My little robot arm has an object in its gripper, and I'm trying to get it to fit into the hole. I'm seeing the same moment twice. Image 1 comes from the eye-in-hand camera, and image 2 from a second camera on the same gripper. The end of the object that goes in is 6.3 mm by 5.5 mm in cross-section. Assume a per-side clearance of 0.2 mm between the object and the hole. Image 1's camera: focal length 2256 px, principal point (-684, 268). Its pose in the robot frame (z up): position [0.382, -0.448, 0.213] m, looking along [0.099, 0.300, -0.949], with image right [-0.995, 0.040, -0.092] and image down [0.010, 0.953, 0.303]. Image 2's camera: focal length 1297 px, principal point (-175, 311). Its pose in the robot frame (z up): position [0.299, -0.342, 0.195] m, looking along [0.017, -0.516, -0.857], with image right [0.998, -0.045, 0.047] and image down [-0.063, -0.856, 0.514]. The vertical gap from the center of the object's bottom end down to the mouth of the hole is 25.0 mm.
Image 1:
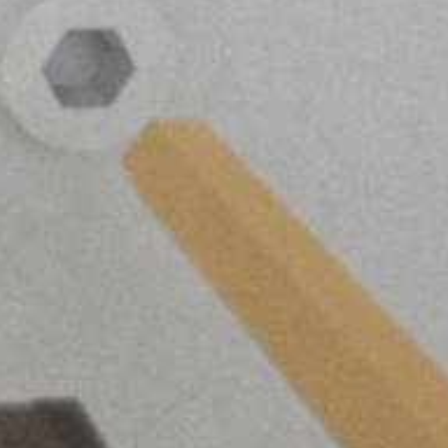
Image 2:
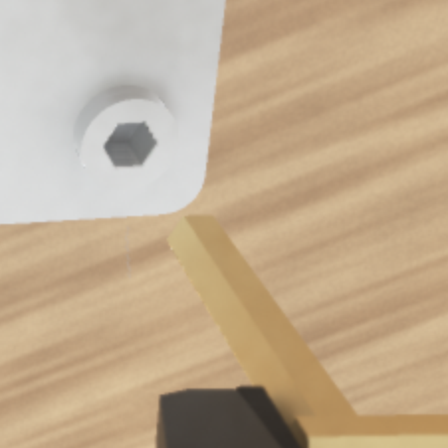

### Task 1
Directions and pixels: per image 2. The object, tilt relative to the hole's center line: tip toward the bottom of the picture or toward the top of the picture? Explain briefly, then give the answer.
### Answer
Tip at (195, 237)
30 mm back along its center line: (275, 360)
If it were straight, that would be at (292, 393)
The difference has a component of 33.2 px toward the top of the picture
At about 9.59 px/mm, that's 33.2 / 9.59 = 3.5 mm
Its back end leans asin(3.5 / 30) = 7° that way, so its tip points toward the bottom of the picture
=> Down

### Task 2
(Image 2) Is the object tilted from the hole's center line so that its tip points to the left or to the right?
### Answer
Right

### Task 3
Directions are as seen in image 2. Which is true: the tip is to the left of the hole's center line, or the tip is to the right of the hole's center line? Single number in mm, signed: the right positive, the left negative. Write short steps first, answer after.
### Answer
Tip at (195, 237), hole at (130, 145)
Gap along the axis ≈ 25.0 mm
Pushed straight in, it lands at (137, 145)
Its miss has a component of 6.7 px to the right
Scale that way ≈ 7.87 px/mm
Offset = 6.7 / 7.87 = 0.9 mm
=> +0.9
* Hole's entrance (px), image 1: (89, 69)
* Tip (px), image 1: (168, 156)
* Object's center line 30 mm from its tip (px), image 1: (358, 374)
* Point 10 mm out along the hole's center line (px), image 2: (151, 179)
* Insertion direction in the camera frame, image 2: [-0.05, -0.51, 0.86]
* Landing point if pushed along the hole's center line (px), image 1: (77, 69)

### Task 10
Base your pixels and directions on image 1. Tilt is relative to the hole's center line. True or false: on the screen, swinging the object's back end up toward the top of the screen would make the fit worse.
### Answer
False

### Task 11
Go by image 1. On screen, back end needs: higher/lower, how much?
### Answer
Higher, 7°
